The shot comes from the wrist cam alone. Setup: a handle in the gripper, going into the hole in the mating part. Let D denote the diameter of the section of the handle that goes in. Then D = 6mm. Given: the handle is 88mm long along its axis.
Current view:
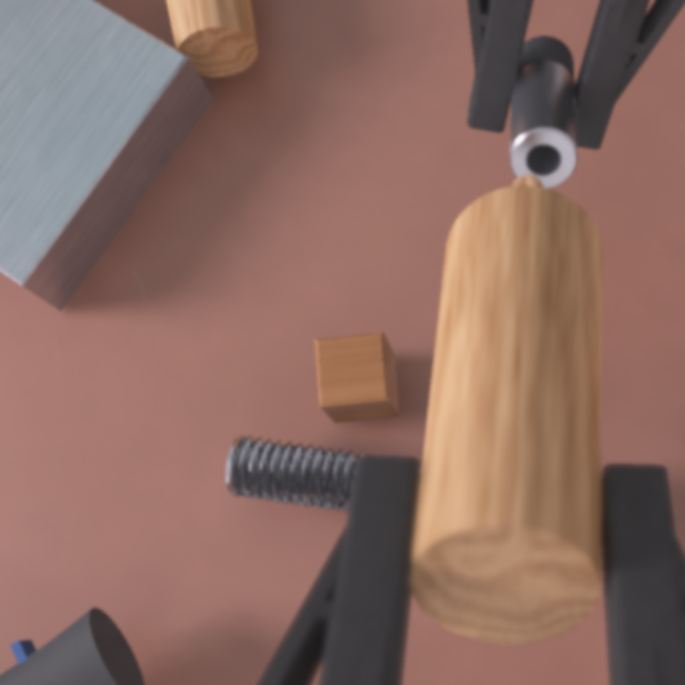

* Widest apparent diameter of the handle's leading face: 33 px
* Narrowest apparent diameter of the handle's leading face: 31 px
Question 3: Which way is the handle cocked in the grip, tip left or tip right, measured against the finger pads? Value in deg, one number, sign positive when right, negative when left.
2
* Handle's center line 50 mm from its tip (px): (517, 369)
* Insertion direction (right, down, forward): [0.05, -0.80, 0.60]
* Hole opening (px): (543, 160)
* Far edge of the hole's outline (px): (543, 176)
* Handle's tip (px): (527, 189)
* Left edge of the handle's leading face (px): (511, 190)
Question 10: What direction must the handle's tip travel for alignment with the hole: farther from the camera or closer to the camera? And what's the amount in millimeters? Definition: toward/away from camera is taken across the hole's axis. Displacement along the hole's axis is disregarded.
Closer, 0.2 mm
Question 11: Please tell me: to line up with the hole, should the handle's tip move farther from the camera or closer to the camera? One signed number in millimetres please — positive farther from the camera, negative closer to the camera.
-0.2
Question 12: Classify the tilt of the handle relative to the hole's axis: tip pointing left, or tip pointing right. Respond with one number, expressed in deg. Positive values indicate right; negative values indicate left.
1
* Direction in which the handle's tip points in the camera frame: [0.08, -0.72, 0.69]
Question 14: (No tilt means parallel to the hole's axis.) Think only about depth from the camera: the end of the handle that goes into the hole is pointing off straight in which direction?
Away from the camera
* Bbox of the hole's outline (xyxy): [525, 143, 561, 176]
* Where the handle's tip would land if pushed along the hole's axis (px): (528, 161)
